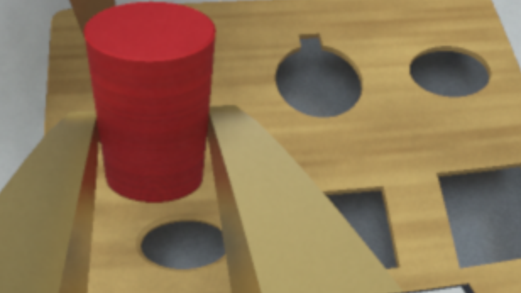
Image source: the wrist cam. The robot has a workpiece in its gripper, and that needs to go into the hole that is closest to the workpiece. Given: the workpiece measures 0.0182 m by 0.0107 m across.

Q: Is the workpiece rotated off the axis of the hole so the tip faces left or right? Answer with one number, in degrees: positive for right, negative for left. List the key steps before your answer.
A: Tip at (154, 178)
30 mm back along its center line: (151, 86)
If it were straight, that would be at (150, 83)
The difference has a component of 1.6 px right
At about 6.57 px/mm, that's 1.6 / 6.57 = 0.2 mm
Its rear end leans asin(0.2 / 30) = 0° that way
So: 0

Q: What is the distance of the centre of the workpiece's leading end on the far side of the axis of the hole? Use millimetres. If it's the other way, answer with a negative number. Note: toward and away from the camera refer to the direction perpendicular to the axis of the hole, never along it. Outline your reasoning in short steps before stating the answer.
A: Tip at (154, 178), hole at (185, 242)
Gap along the axis ≈ 27.6 mm
Pushed straight in, it lands at (156, 238)
Its miss has a component of 4.2 px away from the camera
Scale that way ≈ 4.15 px/mm
Offset = 4.2 / 4.15 = 1.0 mm
So: 1.0

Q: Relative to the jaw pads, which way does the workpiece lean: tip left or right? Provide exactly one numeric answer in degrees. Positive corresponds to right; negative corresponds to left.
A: 0

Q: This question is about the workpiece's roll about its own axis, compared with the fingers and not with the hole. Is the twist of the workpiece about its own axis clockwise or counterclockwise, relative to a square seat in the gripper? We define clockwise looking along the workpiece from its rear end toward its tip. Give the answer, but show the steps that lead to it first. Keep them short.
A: Across its tip, its midline runs from (106, 177) to (202, 178)
Square in the fingers, that would run from (106, 180) to (202, 176)
So it's rolled about 3° clockwise
So: Clockwise

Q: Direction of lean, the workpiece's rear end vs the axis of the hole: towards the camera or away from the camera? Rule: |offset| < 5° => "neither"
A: neither

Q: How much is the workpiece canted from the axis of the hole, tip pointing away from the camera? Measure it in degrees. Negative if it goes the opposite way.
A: 1

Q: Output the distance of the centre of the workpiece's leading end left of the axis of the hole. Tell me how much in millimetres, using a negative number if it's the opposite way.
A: 6.3

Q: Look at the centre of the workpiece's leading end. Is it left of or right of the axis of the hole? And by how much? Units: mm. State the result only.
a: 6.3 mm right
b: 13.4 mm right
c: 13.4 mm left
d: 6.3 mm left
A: d

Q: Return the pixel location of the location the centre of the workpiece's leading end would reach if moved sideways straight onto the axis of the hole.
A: (188, 182)
